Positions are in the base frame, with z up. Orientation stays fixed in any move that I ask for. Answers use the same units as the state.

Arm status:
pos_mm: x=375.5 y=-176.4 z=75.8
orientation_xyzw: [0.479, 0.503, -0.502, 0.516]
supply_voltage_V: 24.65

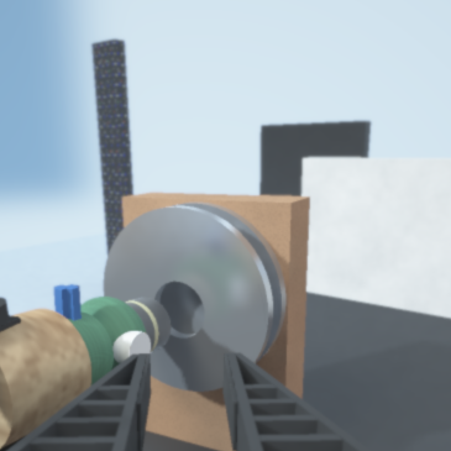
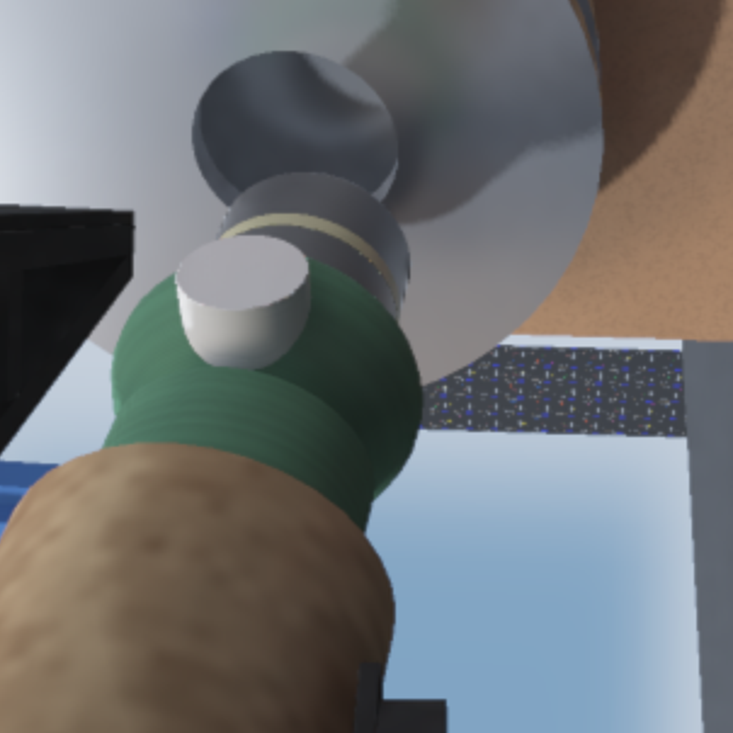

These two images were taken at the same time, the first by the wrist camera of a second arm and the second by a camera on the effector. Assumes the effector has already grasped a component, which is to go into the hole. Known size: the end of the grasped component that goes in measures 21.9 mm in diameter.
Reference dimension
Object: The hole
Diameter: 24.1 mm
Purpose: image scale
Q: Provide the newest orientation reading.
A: [0.479, 0.503, -0.502, 0.516]
